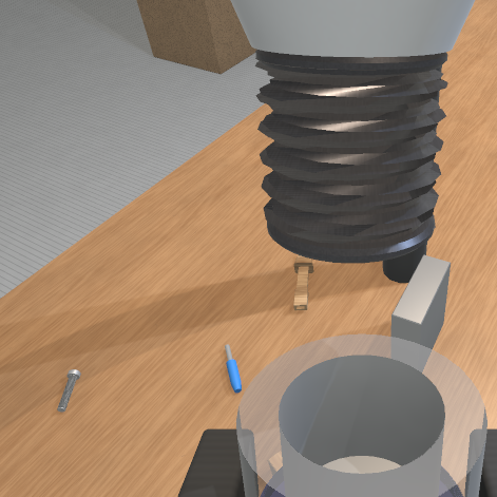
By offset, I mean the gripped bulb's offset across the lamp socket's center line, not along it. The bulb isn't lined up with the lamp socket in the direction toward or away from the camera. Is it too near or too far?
Too far

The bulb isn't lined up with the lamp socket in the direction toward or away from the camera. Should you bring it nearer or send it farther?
Nearer

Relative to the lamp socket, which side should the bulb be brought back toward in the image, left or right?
Right

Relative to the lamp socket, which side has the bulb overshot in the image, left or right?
Left

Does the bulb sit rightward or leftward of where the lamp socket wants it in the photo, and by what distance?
Leftward, 1.6 mm
